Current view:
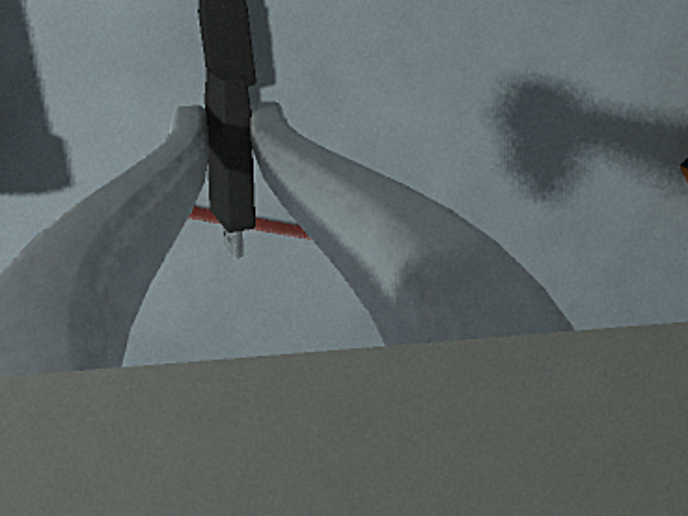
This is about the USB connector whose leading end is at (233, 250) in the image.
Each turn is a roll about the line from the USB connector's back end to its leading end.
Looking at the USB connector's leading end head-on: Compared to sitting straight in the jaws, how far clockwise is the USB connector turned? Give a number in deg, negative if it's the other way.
14
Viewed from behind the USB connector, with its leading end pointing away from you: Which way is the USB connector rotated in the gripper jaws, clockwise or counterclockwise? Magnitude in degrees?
counterclockwise, 14 deg
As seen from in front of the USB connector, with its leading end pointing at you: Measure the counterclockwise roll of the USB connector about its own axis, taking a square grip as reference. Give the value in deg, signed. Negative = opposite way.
-14
